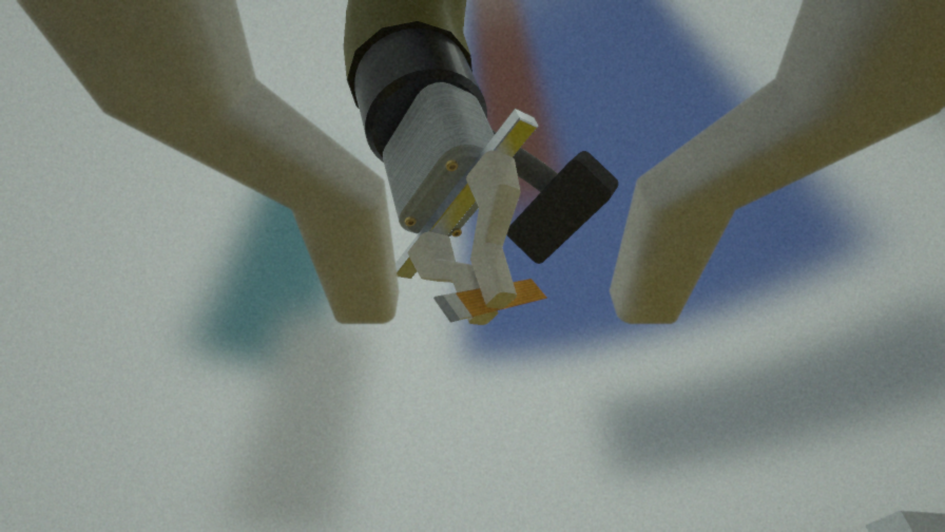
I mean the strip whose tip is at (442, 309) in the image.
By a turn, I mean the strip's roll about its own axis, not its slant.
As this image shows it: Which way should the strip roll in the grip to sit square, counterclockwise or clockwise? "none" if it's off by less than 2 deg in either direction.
clockwise

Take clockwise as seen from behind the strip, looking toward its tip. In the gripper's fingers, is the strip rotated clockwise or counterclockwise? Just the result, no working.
clockwise
